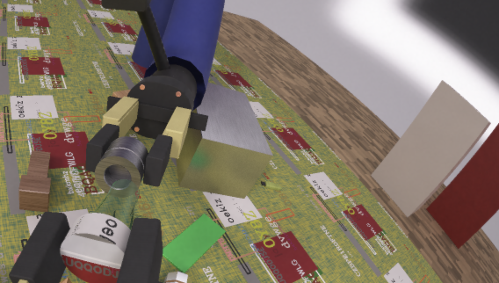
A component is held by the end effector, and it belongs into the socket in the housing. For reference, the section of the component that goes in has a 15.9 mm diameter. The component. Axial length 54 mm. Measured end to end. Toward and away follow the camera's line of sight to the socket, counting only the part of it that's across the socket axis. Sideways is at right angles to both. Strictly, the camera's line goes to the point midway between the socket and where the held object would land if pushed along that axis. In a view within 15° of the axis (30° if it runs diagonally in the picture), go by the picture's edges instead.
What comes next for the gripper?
Shift the component 7.4 mm left and 7.6 mm away from the camera. Then slide it straight in.
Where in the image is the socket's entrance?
[117, 177]
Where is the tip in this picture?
[125, 191]
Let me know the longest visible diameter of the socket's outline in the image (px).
27 px
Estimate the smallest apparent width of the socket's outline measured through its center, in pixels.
22 px
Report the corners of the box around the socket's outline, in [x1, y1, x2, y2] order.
[104, 165, 130, 189]
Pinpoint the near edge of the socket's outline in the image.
[122, 167]
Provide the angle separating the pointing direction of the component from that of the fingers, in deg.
4.0 degrees
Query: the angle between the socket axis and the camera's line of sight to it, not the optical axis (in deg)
33.8 degrees
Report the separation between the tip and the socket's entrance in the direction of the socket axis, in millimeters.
20.0 mm
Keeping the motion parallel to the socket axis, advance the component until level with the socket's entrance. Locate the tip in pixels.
[133, 173]
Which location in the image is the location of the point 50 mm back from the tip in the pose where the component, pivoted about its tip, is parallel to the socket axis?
[100, 254]
